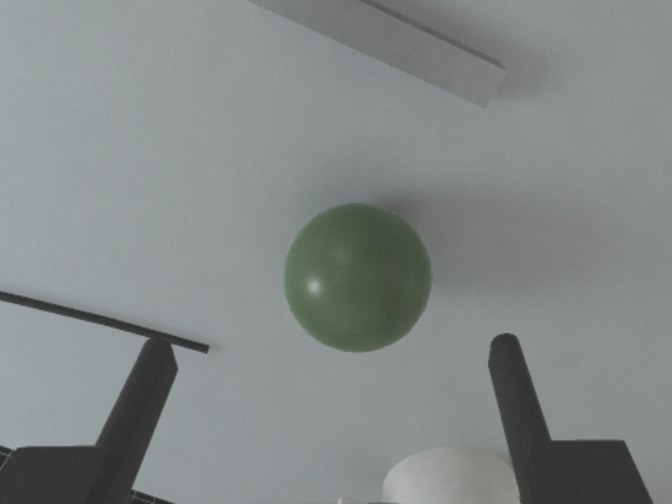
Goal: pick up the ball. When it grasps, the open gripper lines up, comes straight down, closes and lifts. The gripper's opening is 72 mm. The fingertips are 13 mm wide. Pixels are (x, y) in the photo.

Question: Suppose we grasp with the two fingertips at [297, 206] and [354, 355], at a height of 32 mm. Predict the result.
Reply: It's held firmly, and lifts cleanly.
